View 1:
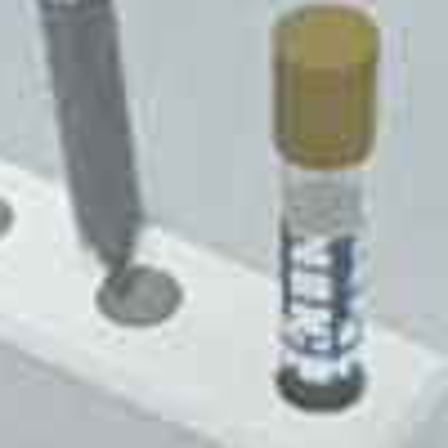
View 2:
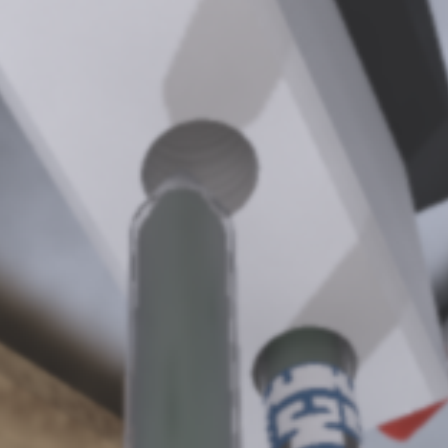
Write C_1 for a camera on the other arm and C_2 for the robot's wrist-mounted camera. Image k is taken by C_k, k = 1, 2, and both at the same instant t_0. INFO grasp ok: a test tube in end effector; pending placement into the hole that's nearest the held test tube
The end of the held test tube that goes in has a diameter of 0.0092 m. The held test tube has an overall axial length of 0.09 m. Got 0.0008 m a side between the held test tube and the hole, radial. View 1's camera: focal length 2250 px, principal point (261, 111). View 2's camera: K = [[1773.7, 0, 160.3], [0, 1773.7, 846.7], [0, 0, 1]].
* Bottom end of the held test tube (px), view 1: (118, 275)
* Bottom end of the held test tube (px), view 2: (181, 181)
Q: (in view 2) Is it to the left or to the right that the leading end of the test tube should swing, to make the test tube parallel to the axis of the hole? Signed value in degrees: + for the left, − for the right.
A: 3
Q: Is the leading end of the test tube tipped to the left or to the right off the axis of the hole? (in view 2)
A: Right
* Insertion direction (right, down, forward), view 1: [0.01, 0.76, 0.65]
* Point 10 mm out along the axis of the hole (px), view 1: (135, 235)
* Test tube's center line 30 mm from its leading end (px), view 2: (182, 398)
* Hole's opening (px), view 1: (139, 296)
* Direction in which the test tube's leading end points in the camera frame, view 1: [0.07, 0.76, 0.65]
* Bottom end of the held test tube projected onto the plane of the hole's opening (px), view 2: (179, 159)
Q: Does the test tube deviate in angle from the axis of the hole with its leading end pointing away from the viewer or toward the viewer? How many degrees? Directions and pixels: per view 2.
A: Away, 2°
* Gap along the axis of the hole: 3.2 mm
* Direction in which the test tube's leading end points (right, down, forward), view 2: [0.00, -0.80, 0.60]
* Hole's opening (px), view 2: (200, 173)
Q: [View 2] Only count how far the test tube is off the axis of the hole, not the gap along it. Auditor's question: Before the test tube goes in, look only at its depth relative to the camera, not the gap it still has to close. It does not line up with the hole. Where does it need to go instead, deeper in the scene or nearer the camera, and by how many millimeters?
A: Deeper in the scene, 1.6 mm
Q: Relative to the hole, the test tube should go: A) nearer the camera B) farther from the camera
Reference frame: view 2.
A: B
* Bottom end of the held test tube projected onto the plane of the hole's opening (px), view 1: (119, 295)
